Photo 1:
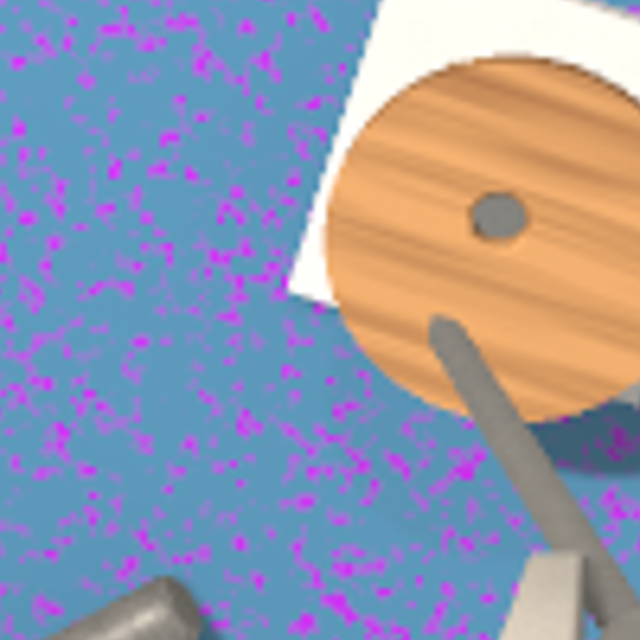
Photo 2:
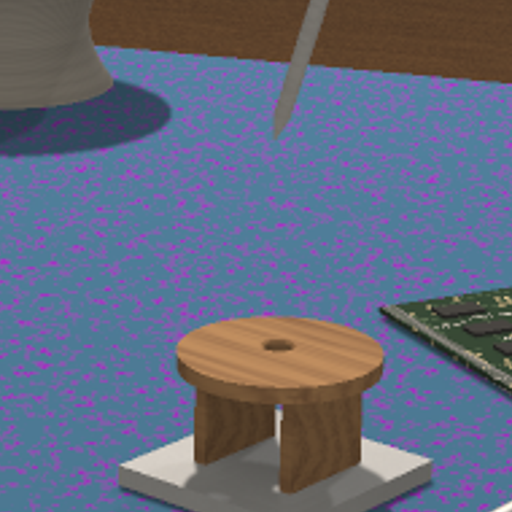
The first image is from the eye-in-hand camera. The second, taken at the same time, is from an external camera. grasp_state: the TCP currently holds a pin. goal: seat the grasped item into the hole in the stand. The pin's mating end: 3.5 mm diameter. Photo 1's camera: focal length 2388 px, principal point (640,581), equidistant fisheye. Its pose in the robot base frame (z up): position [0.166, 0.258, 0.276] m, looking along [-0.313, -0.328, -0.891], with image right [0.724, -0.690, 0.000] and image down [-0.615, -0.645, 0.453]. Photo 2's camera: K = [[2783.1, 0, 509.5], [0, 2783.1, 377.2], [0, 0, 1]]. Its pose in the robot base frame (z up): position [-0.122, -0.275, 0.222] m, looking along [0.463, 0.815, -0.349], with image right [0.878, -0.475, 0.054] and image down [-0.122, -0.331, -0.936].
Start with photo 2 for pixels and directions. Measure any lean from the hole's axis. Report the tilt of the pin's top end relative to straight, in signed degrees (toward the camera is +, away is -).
+5°
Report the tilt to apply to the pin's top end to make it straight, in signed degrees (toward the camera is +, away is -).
-5°
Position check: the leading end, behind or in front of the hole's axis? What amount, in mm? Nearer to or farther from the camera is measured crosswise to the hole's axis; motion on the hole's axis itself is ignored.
6 mm behind
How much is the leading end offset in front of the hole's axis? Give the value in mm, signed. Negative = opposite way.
-6
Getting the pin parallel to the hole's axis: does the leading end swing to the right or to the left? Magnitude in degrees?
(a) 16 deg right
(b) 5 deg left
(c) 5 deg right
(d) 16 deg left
a
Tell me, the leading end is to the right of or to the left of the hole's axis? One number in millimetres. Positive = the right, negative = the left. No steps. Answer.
-2
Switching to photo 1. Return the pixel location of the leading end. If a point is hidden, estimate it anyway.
(434,317)
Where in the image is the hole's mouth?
(498,222)
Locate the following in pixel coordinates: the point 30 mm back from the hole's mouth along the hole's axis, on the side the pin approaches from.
(482,320)
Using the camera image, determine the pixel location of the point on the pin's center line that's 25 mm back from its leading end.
(495,415)
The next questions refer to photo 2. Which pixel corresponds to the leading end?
(274,139)
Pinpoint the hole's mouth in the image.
(278,345)
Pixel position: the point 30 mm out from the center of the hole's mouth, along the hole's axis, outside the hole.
(281,203)
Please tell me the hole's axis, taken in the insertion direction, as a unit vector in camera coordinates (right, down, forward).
[-0.05, 0.94, 0.35]
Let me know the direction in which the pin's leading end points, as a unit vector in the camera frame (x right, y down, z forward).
[-0.32, 0.86, 0.38]
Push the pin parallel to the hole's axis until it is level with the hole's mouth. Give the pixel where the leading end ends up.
(269,335)
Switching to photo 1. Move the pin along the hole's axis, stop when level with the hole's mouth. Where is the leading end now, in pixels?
(465,182)
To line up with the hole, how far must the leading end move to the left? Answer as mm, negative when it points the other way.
-4
